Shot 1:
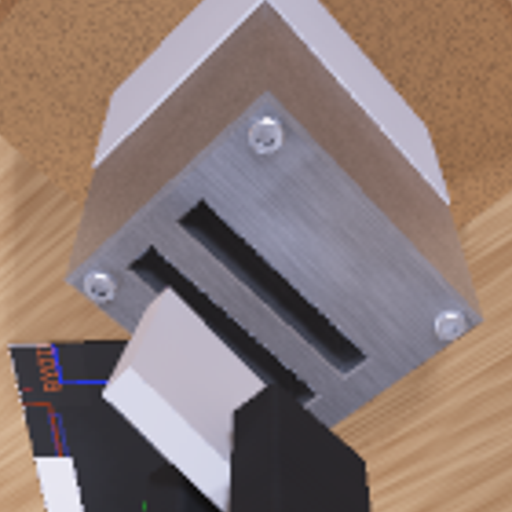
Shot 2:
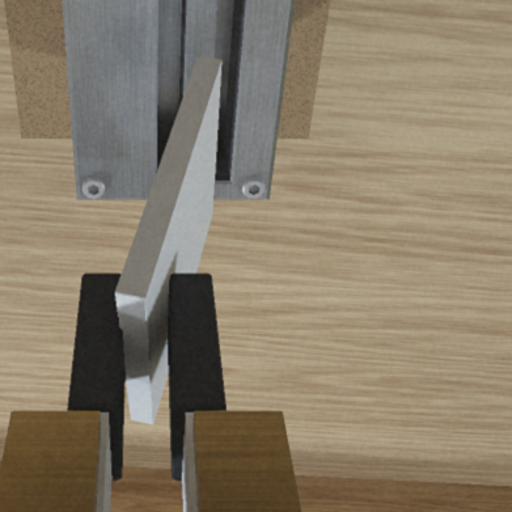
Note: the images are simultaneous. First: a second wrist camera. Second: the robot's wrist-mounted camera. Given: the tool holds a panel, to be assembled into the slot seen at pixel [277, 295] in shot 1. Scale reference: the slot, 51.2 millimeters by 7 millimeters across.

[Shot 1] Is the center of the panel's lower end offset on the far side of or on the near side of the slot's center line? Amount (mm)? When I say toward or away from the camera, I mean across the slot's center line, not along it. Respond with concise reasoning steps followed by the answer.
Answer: Shot 1: leading end at (249, 388), slot at (277, 295)
Shot 2: leading end at (206, 144), slot at (170, 99)
Let g be the gap along the axis, d the offset away from shot 1's camera, and s the offset to the right in shot 1
s ≈ -5.9 mm
In shot 1 it looks 17.7 mm out along the axis: 0.52 g + 0.86 d + 0.02 s = 17.7
In shot 2 it looks 11.1 mm out along the axis: 0.42 g - 0.62 d - 0.66 s = 11.1
Solving: g = 25.2 mm, d = 5.5 mm
Answer: 5.5 mm to the far side

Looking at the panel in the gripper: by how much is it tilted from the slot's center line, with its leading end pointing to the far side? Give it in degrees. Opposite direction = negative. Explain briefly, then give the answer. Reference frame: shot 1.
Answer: If it were straight, the panel would be seen about 36° from end-on
It's seen about 15° from end-on
Its rear end leans 36 - 15 = 21° to the near side, so its leading end points to the far side
Answer: 21

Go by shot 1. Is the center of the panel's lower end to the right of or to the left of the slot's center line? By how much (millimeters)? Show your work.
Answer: Leading end at (249, 388), slot at (277, 295)
Gap along the axis ≈ 25.4 mm
Pushed straight in, it lands at (249, 318)
Its miss has a component of 28.0 px left
Scale that way ≈ 4.74 px/mm
Offset = 28.0 / 4.74 = 5.9 mm
Answer: 5.9 mm left
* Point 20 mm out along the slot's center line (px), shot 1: (279, 349)
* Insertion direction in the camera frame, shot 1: [0.00, -0.66, 0.75]
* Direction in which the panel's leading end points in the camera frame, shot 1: [0.00, -0.33, 0.94]
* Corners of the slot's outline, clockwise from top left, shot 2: (158, 0), (186, 0), (180, 181), (156, 181)
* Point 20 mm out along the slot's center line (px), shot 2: (172, 133)
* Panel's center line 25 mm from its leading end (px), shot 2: (182, 220)
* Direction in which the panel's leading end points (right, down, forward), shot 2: [0.25, -0.81, 0.53]
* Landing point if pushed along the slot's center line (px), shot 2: (200, 98)

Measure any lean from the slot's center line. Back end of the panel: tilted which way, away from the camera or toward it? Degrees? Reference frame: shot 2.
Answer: Away from the camera, 14°

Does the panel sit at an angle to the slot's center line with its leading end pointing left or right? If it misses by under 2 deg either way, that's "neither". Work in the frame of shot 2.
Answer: Right

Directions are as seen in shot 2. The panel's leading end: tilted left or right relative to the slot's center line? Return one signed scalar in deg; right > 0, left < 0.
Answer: 17
